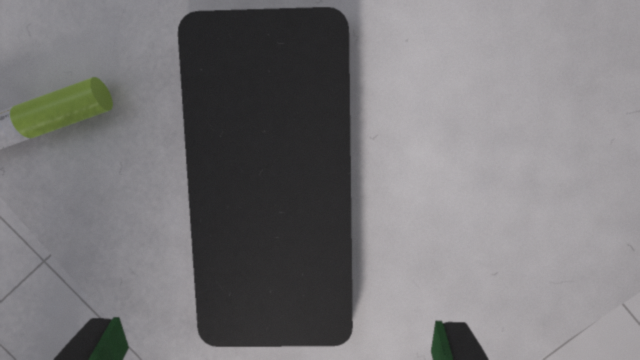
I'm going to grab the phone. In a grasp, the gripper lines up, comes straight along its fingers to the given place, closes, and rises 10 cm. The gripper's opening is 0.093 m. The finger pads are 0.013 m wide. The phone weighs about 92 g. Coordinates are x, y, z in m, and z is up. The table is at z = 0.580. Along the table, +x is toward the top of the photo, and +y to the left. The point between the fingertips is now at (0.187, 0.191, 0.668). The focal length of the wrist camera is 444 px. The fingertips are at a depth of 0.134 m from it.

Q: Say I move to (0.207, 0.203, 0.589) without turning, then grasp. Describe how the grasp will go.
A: It's held firmly, and lifts cleanly.
